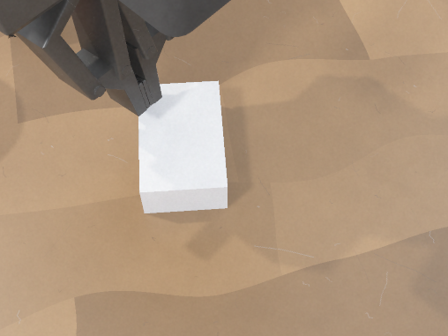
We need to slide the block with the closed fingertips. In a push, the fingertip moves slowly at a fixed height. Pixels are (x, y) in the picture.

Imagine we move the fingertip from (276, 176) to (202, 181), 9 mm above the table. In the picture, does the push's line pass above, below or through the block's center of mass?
Below it

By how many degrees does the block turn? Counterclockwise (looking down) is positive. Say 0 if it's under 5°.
-32
